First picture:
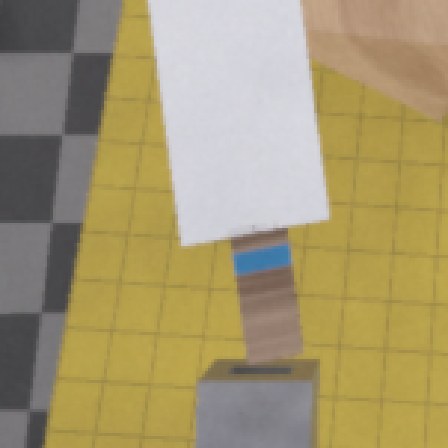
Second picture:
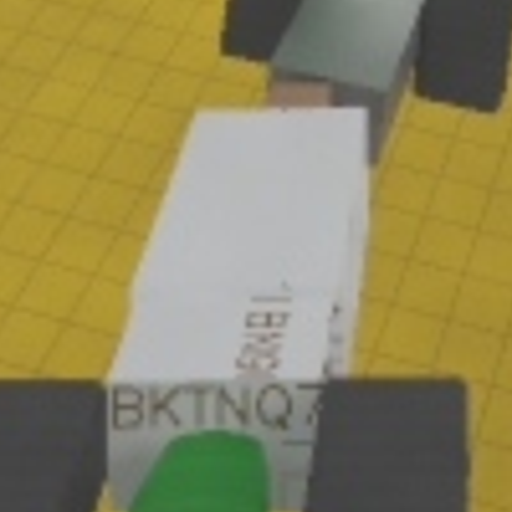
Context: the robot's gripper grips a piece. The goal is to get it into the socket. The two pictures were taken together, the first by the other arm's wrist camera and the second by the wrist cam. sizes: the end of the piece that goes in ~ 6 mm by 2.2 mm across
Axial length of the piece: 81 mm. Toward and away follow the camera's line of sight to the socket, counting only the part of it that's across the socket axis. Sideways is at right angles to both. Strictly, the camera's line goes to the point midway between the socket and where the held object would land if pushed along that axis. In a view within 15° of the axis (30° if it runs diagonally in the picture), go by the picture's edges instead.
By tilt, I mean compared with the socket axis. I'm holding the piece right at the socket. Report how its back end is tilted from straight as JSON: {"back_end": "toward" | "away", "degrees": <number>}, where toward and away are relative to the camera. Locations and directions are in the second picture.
{"back_end": "toward", "degrees": 10}
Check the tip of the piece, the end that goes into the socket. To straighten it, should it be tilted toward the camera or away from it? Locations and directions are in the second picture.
Toward the camera
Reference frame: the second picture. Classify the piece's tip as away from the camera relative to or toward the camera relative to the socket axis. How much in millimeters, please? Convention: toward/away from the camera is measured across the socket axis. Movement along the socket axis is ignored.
3 mm toward
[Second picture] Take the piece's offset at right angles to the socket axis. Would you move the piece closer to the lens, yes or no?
No
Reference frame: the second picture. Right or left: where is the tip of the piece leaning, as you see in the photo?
left
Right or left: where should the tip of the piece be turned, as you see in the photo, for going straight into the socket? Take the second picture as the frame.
right
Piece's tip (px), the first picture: (275, 355)
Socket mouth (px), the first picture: (261, 369)
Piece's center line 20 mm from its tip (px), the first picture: (251, 172)
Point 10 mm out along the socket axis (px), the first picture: (263, 275)
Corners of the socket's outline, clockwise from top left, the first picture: (233, 366), (293, 366), (289, 373), (227, 373)
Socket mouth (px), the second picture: (323, 116)
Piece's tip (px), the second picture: (300, 95)
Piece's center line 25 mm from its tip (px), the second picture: (268, 225)
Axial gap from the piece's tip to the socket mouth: 2 mm
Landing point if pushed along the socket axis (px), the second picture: (306, 82)
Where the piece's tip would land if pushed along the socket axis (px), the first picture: (275, 378)
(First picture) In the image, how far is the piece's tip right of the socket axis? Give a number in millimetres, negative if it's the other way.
2
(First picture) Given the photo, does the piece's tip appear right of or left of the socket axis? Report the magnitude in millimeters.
2 mm right
